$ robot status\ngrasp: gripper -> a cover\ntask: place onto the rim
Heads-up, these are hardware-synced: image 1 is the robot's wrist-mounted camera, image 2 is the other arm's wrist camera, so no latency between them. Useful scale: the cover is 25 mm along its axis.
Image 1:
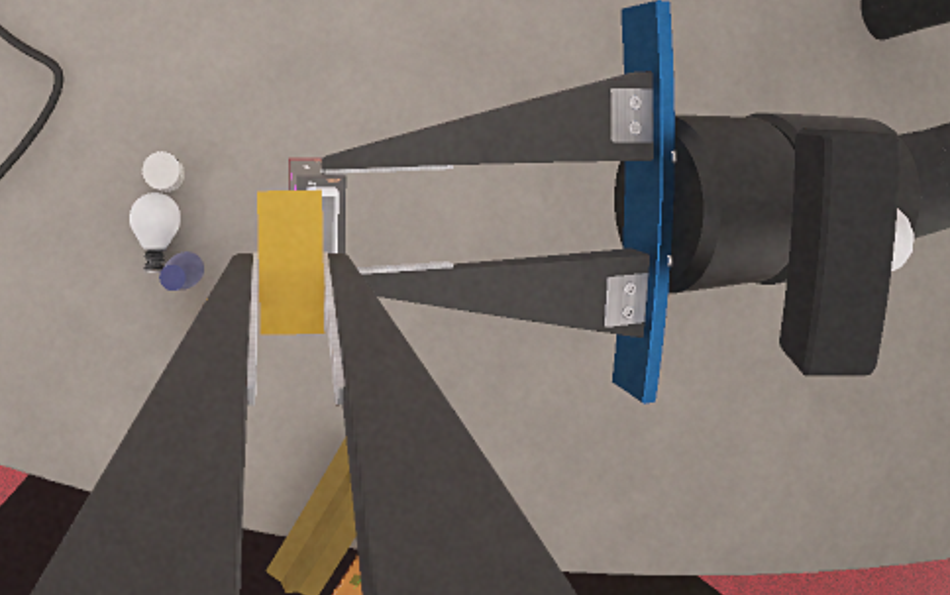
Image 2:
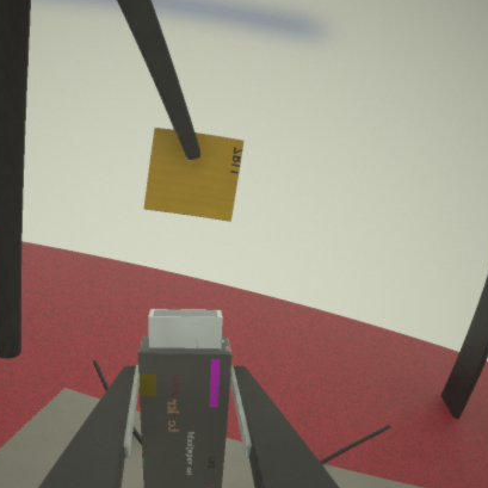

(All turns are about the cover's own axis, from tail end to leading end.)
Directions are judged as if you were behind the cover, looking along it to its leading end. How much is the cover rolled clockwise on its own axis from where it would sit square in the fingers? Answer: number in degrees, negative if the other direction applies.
-1
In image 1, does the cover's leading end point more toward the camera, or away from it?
away
